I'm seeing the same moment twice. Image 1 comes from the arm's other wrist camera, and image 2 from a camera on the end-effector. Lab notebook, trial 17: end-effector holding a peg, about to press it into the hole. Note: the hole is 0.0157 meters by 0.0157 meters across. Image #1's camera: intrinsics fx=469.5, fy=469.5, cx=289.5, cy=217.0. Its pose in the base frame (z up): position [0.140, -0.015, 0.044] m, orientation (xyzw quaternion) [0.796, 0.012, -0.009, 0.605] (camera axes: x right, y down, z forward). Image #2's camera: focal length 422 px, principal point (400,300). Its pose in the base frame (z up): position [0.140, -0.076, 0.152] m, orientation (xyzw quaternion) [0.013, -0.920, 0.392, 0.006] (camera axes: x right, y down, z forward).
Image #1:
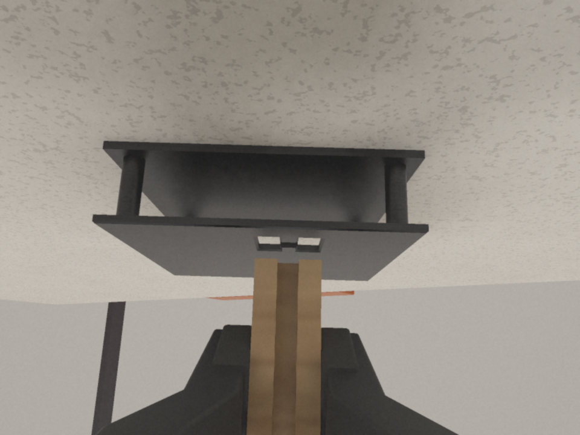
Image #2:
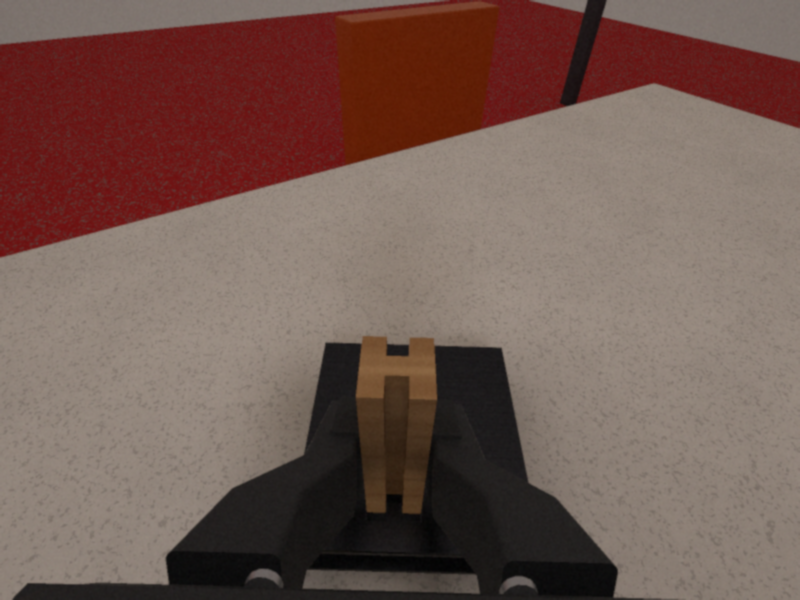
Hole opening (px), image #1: (288,245)
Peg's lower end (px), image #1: (288,264)
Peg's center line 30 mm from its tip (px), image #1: (284,394)
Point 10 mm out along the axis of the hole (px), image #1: (287,285)
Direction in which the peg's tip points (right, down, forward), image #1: [0.03, -0.96, 0.27]
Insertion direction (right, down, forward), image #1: [0.03, -0.96, 0.27]
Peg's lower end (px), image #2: (394,485)
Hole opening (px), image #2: (394,492)
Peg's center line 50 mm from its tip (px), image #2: (396,390)
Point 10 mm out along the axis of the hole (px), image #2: (394,478)
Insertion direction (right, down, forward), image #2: [-0.02, 0.72, 0.69]
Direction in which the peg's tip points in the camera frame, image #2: [-0.02, 0.72, 0.70]
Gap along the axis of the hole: 5.0 mm
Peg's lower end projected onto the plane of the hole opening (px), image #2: (394,492)
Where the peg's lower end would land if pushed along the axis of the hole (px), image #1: (288,245)
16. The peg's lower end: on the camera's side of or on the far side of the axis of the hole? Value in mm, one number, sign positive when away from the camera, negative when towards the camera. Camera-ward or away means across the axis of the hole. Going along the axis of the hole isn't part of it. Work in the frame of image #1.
0.0
